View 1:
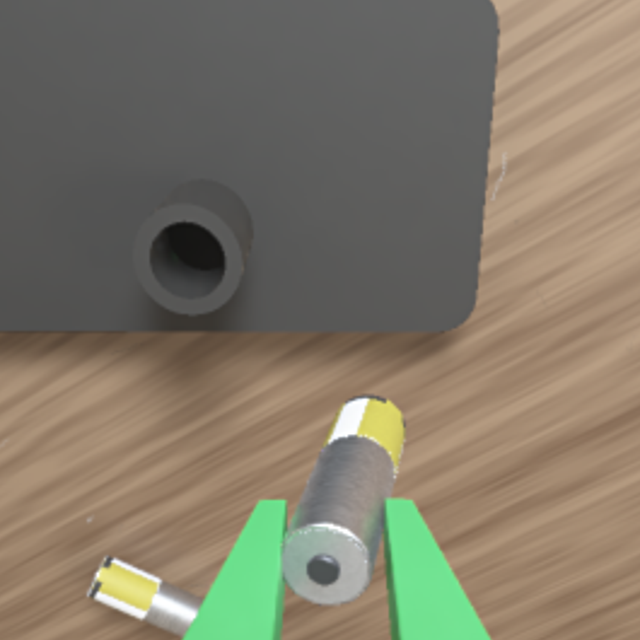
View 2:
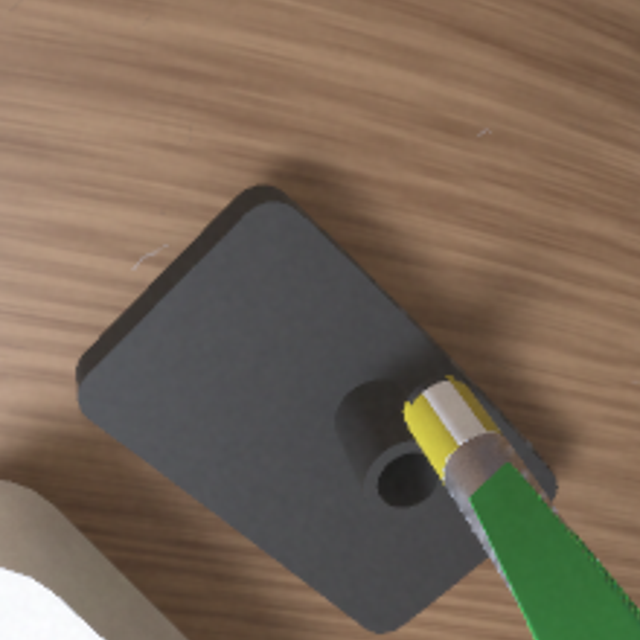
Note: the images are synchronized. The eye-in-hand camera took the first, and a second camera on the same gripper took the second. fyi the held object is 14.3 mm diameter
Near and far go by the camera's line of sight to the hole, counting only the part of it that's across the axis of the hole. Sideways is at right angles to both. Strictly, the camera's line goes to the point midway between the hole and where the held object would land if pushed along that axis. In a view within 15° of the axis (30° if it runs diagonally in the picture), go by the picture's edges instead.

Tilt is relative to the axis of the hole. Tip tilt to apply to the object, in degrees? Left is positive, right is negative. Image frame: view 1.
+9°
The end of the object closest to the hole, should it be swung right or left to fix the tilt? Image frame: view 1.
It should be swung left.
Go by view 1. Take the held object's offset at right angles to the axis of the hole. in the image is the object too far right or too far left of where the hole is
too far right
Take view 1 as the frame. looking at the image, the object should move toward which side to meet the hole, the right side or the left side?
the left side
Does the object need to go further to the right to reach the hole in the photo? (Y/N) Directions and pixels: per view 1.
N
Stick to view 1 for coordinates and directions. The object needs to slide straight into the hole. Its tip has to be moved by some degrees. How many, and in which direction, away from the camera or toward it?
2 degrees, away from the camera.
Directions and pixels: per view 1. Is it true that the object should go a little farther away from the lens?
No
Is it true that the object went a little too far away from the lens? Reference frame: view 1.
Yes
